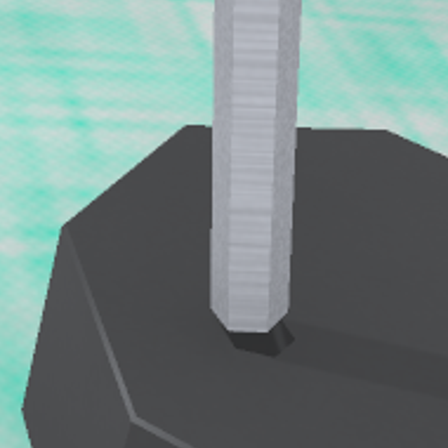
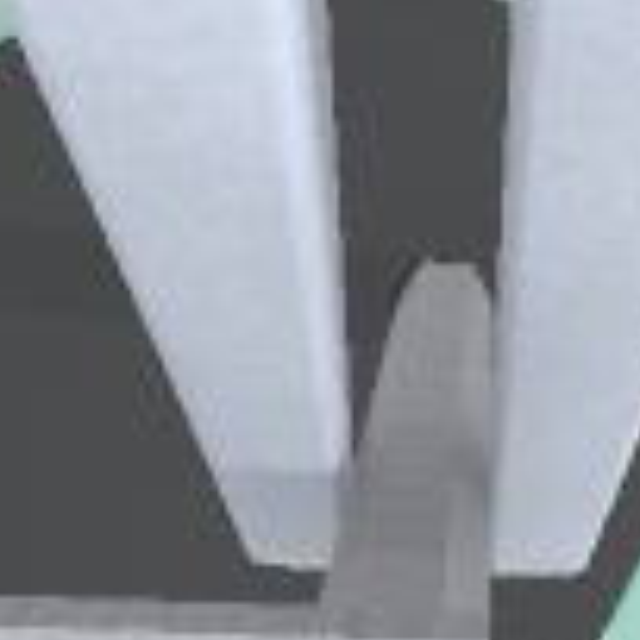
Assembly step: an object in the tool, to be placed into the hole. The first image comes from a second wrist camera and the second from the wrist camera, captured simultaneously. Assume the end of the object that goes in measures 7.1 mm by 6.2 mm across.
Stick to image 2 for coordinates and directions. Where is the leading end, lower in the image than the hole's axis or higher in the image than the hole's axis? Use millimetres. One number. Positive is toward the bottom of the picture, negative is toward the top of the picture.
-0.4
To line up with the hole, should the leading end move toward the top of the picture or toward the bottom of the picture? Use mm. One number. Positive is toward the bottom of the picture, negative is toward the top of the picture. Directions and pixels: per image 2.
0.4
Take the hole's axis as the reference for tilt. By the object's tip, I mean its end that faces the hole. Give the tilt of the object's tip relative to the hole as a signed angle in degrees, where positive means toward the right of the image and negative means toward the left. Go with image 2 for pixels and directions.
-12°
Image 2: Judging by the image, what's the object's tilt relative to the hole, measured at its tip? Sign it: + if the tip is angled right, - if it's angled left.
-12°
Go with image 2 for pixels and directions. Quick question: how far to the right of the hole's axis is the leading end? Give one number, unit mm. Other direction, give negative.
1.2
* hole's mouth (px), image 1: (256, 330)
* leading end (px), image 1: (249, 313)
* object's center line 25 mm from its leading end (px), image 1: (255, 74)
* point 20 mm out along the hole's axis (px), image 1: (312, 152)
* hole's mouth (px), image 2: (436, 305)
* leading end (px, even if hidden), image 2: (445, 305)
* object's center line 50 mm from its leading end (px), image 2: (422, 471)
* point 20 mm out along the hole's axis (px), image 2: (363, 358)
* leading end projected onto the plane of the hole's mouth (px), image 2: (452, 300)
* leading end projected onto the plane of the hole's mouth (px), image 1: (243, 331)
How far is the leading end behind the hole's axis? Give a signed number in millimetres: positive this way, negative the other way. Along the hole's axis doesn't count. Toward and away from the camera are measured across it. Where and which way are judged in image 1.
-0.6
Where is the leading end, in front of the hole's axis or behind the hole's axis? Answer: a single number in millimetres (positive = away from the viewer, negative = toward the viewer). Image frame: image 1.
-0.6
